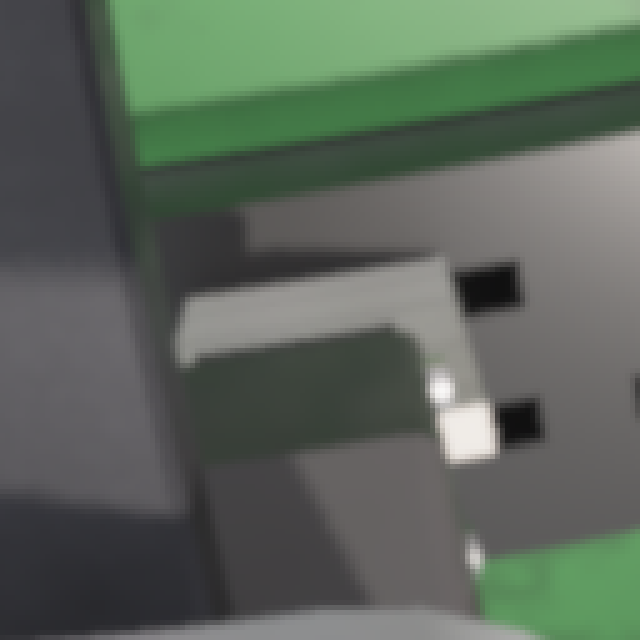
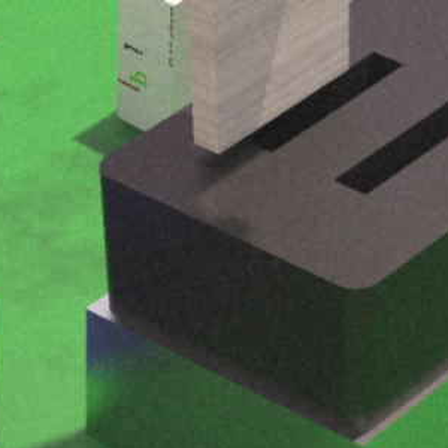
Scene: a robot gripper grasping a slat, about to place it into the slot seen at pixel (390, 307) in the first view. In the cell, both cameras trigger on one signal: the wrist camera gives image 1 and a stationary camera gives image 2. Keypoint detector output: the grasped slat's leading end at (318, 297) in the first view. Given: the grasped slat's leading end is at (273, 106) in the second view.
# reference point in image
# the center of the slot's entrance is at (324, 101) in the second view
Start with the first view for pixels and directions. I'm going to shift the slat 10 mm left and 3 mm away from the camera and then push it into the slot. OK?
No. That move goes the wrong way. Move the slat 10 mm right and 3 mm away from the camera. Then slide it straight in.
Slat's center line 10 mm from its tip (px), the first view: (319, 318)
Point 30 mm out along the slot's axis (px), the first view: (401, 377)
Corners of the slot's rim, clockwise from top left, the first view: (253, 305), (518, 259), (525, 307), (263, 353)
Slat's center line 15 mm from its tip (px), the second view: (271, 36)
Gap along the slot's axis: 2 mm
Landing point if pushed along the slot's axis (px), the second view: (273, 116)
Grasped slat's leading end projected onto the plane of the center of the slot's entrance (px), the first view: (318, 293)
